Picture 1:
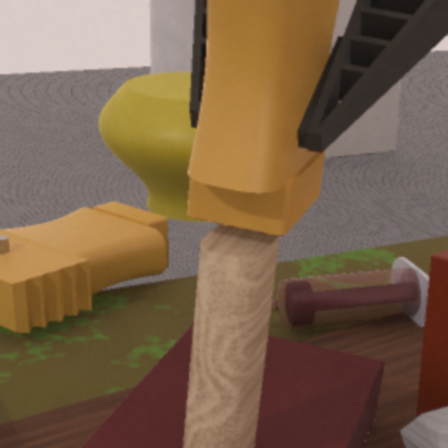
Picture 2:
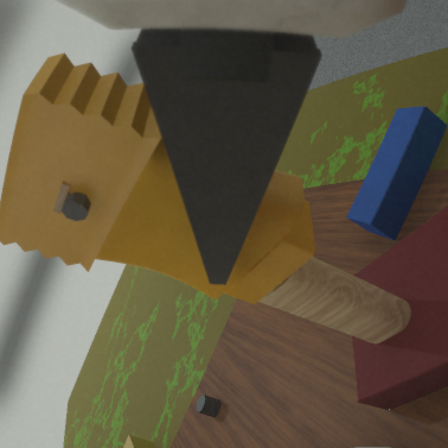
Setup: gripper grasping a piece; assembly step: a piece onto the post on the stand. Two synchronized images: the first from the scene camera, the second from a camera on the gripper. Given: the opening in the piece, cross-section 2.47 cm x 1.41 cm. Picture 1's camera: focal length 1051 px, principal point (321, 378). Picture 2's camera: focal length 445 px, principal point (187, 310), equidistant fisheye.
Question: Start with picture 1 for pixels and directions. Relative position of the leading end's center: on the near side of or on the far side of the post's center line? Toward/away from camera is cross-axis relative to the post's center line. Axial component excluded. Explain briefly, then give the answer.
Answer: Picture 1: leading end at (256, 205), post at (241, 237)
Picture 2: leading end at (281, 254), post at (273, 274)
Let g be the gap along the axis, d the offset away from picture 1's camera, and s the offset to the right in picture 1
s ≈ 2.5 mm
In picture 1 it looks 7.3 mm out along the axis: 0.94 g + 0.34 d = 7.3
In picture 2 it looks -6.9 mm across the axis (down is positive): -0.84 d + 0.54 s = -6.9
Solving: g = 4.2 mm, d = 9.8 mm
=> far side
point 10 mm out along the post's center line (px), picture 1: (246, 192)
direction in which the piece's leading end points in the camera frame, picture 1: [-0.13, 0.88, 0.46]
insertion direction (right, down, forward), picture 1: [-0.13, 0.88, 0.46]
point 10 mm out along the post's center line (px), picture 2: (248, 264)
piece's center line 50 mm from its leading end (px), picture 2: (131, 194)
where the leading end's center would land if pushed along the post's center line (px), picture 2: (291, 258)
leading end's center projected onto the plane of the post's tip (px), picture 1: (254, 223)
